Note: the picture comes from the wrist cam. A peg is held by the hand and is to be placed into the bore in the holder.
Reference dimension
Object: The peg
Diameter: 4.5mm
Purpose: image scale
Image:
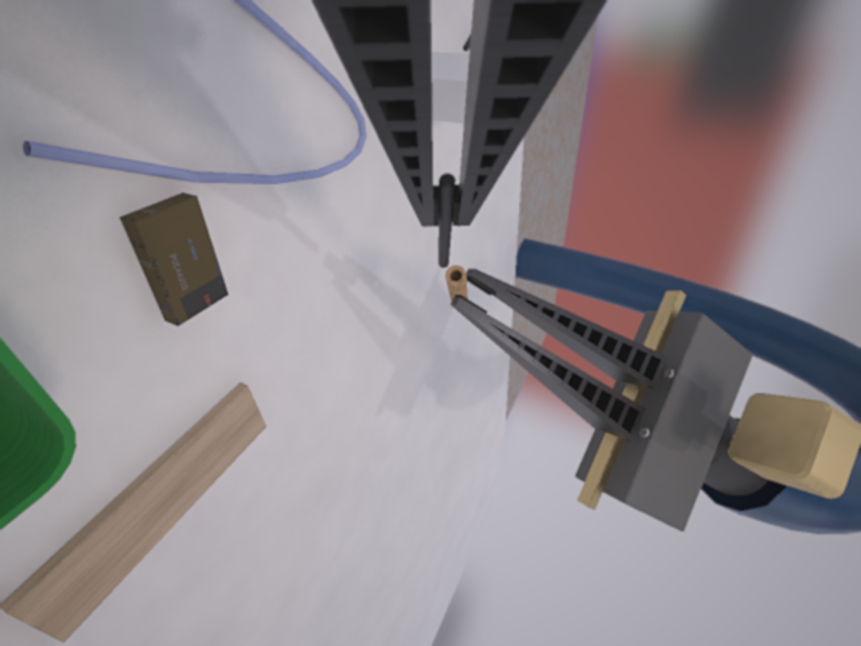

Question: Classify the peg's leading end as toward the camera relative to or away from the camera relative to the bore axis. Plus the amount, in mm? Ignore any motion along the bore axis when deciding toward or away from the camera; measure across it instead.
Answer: Away, 3.1 mm
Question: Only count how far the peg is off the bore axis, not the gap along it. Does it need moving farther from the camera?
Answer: No.
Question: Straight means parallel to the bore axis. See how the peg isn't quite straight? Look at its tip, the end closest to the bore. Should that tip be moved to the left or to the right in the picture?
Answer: Right
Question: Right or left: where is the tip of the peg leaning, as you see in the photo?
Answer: left
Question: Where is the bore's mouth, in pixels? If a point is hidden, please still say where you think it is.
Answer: (455, 275)
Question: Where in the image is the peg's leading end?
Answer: (443, 263)
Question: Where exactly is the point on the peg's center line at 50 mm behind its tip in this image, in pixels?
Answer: (446, 206)
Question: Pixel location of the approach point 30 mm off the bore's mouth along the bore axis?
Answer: (451, 249)
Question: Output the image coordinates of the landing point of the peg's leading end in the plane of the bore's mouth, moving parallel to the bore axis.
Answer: (444, 270)
